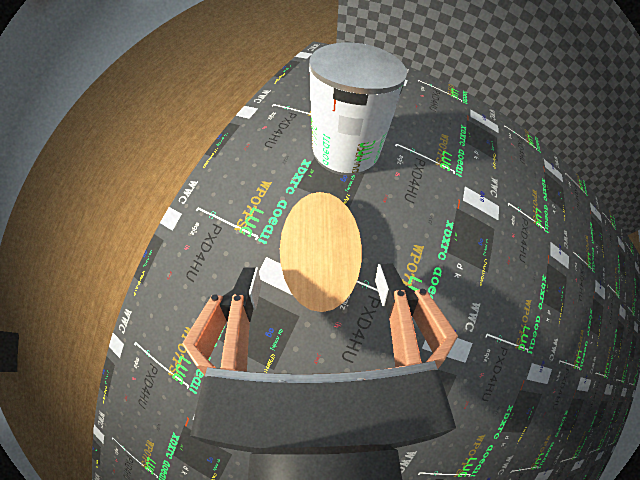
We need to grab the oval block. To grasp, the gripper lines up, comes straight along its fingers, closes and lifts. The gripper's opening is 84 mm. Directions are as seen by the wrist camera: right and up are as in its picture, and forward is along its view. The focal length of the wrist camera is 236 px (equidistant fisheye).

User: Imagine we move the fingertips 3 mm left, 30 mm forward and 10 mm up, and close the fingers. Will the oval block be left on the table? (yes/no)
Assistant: no

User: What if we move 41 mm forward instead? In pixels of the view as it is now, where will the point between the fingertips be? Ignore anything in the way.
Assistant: (318, 268)

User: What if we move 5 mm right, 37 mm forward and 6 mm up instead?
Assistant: (324, 262)

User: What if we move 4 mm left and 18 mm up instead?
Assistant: (312, 249)

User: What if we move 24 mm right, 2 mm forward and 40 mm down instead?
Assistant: (350, 326)
